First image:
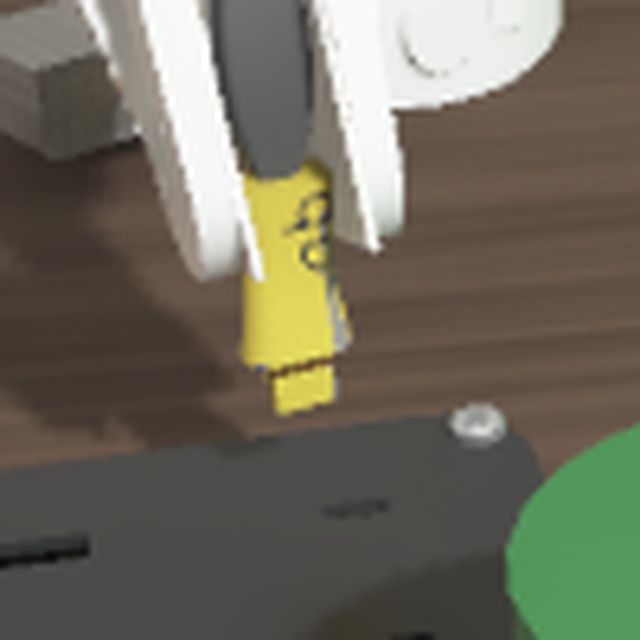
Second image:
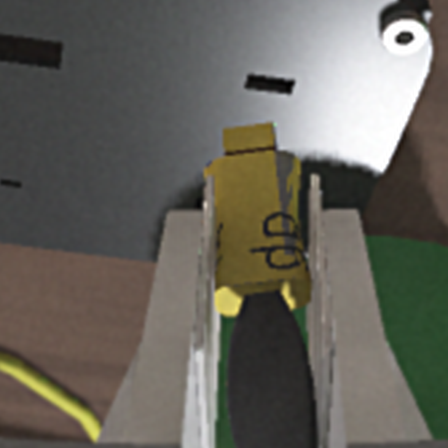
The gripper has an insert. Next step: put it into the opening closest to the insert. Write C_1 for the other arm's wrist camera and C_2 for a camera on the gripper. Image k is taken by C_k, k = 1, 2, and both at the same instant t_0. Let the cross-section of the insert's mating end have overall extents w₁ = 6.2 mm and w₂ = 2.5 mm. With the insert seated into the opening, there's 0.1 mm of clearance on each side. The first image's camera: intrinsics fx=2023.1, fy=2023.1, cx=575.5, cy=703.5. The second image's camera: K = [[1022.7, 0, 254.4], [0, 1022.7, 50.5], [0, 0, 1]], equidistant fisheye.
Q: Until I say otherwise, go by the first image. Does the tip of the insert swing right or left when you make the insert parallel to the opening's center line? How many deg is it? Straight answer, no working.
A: 2° right
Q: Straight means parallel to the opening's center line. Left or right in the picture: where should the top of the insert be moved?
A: Left
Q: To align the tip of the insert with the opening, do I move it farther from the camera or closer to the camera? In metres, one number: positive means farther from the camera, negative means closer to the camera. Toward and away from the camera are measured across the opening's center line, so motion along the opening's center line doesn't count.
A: -0.003
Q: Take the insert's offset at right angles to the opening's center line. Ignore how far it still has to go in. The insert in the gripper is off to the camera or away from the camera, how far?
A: Away from the camera, 3 mm.
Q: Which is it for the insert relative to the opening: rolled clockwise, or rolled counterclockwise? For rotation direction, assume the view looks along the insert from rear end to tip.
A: Counterclockwise
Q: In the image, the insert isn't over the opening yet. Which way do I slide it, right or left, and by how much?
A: Right, 4 mm
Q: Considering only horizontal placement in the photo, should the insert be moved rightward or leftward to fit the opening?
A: It should be moved rightward.
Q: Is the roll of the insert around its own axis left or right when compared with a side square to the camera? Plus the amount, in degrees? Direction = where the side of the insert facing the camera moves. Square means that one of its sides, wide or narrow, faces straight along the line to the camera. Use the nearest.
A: Unclear from this view: somewhere between 18° left and 30° right. I'd look again from closer, or from another side.
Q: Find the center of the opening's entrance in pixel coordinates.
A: (355, 508)
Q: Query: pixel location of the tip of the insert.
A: (303, 401)
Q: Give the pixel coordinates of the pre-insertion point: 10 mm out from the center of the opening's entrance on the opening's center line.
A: (343, 423)
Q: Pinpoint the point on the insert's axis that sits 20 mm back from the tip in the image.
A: (280, 213)
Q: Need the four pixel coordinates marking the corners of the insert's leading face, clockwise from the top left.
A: (269, 404), (326, 388), (336, 399), (279, 414)
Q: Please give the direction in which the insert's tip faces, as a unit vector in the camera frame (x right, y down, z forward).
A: [0.02, 0.80, 0.60]
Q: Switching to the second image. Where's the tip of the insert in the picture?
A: (249, 131)
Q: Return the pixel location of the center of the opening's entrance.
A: (270, 84)
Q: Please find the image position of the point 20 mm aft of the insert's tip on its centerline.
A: (260, 269)
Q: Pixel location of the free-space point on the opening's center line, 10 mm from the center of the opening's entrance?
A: (273, 140)
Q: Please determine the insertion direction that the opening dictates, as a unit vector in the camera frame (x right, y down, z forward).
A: [-0.03, -0.67, 0.74]
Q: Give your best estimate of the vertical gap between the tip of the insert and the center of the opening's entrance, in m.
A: 0.012
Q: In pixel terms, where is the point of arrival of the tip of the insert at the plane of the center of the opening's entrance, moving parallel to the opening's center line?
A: (246, 66)
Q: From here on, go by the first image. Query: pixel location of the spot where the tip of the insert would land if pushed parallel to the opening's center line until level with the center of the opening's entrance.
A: (318, 500)
